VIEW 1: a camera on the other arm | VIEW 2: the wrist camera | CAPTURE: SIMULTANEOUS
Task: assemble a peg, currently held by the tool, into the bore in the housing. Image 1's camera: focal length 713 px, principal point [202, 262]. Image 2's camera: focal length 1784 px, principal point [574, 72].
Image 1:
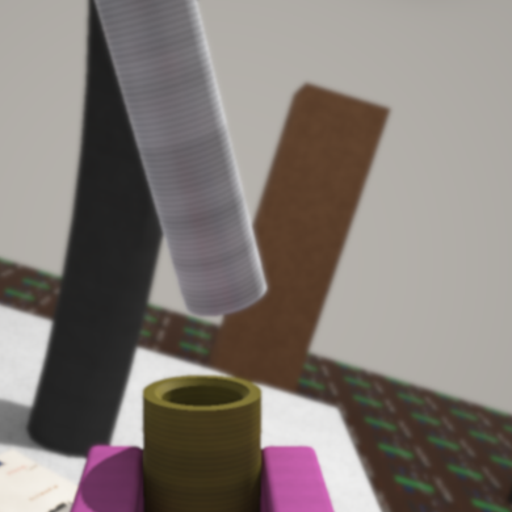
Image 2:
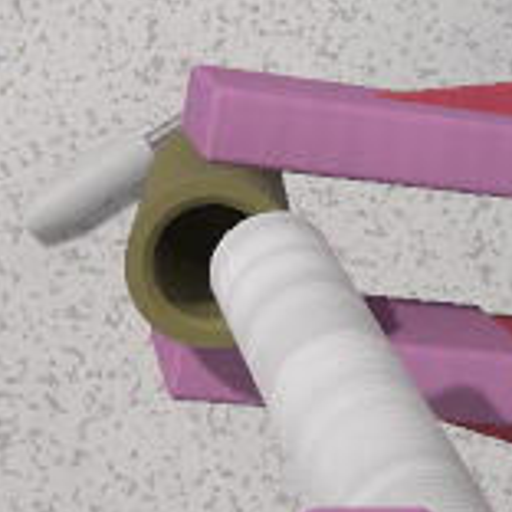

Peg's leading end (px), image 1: [225, 295]
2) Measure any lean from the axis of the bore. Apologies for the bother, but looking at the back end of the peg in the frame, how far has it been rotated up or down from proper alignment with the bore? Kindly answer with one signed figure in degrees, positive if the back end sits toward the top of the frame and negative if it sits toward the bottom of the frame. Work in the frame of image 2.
-16.6°
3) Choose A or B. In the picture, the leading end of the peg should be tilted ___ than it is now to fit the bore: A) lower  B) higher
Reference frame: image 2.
A
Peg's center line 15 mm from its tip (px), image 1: [188, 158]
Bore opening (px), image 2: [212, 263]
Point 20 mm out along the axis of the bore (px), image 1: [202, 211]
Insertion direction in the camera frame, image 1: [0.00, 0.99, 0.12]
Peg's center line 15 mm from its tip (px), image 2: [327, 372]
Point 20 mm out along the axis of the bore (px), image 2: [210, 320]
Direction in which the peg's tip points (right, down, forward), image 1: [0.25, 0.90, 0.37]
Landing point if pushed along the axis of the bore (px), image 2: [266, 239]
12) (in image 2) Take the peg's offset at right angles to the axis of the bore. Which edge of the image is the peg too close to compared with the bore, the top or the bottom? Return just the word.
top
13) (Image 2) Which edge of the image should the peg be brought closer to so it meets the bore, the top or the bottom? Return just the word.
bottom
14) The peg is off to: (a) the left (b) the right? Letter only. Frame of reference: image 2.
b
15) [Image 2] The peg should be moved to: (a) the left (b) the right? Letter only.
a
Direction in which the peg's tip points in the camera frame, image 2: [-0.39, -0.36, 0.85]
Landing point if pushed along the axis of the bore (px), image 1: [224, 401]
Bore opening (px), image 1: [202, 391]
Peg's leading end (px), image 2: [270, 267]
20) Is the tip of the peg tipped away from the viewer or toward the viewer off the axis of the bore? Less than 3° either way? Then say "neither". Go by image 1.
Away
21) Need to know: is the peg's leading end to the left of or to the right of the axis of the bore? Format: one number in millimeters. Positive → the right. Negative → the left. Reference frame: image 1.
2
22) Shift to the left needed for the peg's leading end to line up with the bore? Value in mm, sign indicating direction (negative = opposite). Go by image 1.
2
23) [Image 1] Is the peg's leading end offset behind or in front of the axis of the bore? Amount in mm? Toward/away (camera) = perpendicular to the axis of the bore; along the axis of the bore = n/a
4 mm in front
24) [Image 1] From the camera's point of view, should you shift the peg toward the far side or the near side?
The far side
